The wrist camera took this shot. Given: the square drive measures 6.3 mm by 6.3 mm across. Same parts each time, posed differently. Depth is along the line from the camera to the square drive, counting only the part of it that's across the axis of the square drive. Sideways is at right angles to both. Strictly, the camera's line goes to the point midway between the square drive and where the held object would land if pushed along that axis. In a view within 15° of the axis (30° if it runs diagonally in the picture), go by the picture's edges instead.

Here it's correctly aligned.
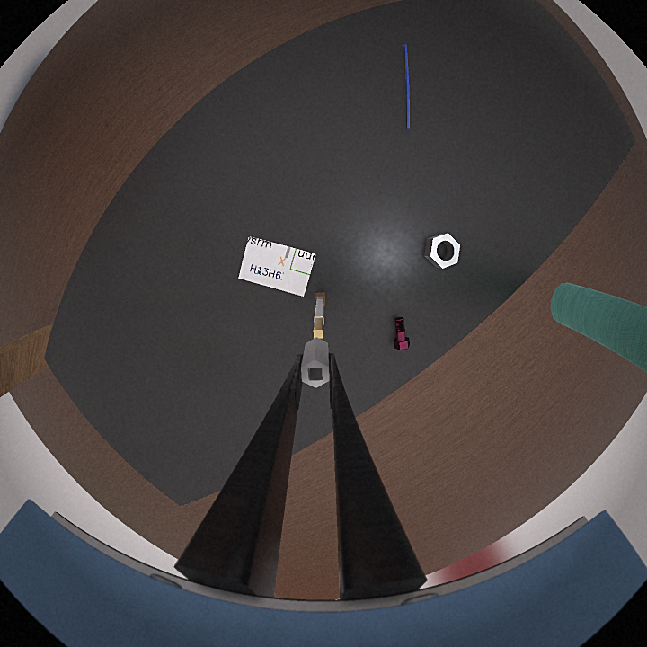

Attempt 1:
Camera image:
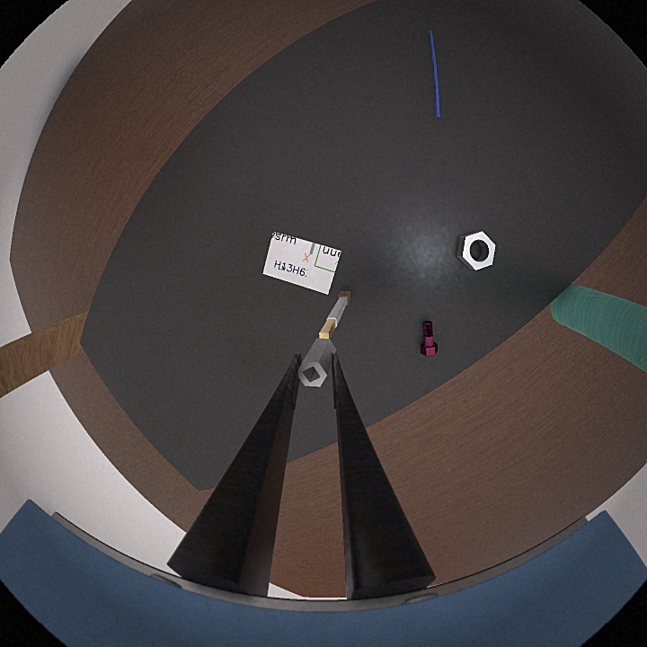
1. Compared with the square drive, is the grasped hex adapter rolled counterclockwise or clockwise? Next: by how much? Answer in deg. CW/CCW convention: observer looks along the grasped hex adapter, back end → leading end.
counterclockwise, 31°
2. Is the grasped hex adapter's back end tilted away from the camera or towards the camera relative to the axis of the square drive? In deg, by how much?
0°
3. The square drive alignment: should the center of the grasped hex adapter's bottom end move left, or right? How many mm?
left, 2.9 mm
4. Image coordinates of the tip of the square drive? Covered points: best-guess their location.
(324, 337)
